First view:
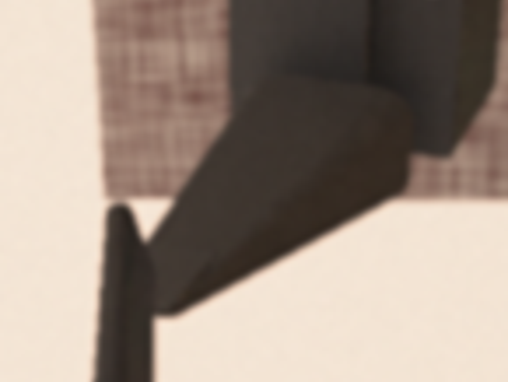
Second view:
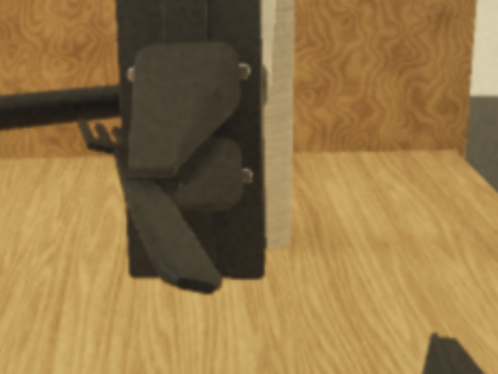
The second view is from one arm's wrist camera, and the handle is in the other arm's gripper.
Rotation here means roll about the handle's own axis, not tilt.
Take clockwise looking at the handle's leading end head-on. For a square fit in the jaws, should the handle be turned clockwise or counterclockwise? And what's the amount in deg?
counterclockwise, 16.4 degrees
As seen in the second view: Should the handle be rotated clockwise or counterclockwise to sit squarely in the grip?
counterclockwise
